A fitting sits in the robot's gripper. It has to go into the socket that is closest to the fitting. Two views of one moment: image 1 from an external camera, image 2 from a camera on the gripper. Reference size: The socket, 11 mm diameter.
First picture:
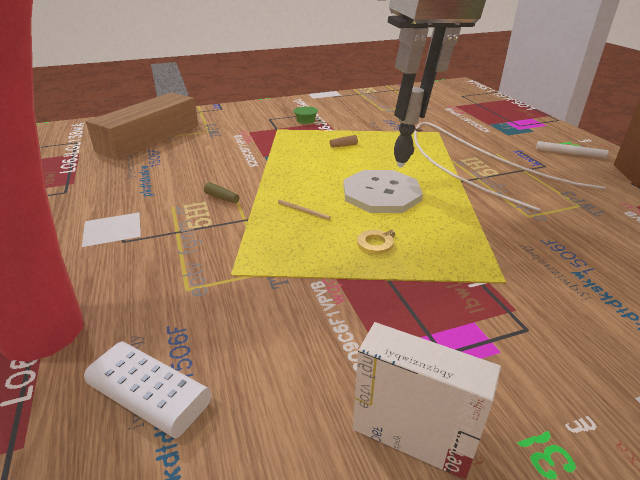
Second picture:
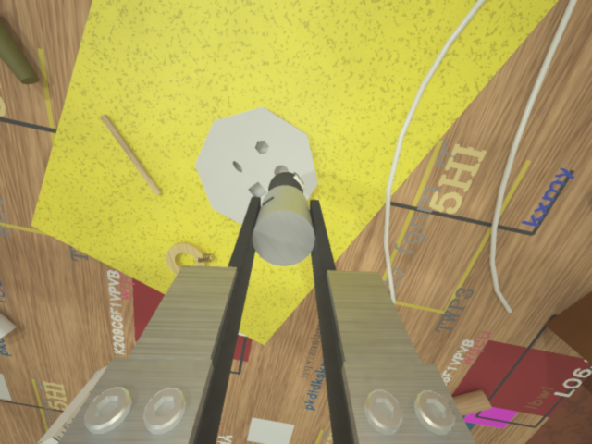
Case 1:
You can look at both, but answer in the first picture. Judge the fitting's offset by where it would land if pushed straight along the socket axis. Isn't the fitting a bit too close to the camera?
No
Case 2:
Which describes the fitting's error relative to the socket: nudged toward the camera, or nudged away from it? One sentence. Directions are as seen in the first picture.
It's nudged away from the camera.
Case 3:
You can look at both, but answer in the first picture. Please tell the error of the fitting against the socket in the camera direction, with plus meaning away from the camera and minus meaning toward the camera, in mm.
+1.9 mm
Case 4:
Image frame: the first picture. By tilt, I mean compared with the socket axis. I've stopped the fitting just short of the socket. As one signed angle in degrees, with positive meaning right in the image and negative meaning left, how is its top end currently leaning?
3°
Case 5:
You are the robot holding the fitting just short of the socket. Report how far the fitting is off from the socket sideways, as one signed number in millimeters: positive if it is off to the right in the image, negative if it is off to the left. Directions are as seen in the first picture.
+5.2 mm
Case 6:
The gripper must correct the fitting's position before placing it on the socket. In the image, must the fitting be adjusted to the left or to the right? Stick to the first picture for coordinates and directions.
To the left
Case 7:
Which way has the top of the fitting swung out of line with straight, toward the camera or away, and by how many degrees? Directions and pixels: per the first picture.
Away from the camera, 2°
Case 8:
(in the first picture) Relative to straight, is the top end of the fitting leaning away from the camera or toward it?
It leans 2 degrees away from the camera.
